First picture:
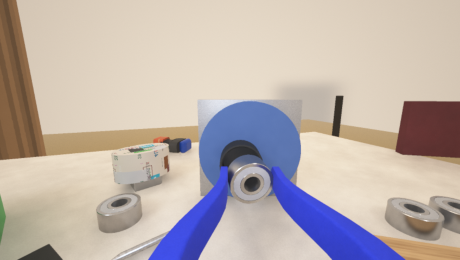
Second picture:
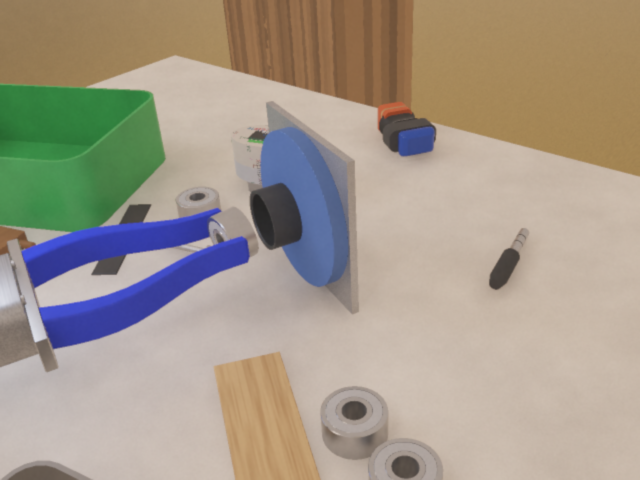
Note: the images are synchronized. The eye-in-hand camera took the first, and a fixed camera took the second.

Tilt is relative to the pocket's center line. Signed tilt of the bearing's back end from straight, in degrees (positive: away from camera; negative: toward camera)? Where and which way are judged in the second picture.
-5°
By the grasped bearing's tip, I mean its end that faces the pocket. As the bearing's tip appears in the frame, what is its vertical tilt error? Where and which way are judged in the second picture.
Tip tilted up
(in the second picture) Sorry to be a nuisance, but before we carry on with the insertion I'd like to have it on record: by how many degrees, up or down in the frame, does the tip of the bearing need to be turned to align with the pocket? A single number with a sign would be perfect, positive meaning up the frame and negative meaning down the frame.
-9°
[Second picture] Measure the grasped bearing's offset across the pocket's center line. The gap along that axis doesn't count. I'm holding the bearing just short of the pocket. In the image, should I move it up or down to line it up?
up
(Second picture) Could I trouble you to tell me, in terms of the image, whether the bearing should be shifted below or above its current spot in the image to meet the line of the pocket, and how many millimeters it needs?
Above, 2 mm
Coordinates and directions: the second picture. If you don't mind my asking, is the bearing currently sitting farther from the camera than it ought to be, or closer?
closer
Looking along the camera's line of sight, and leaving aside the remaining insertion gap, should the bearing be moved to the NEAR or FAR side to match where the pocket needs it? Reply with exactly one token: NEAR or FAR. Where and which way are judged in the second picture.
FAR
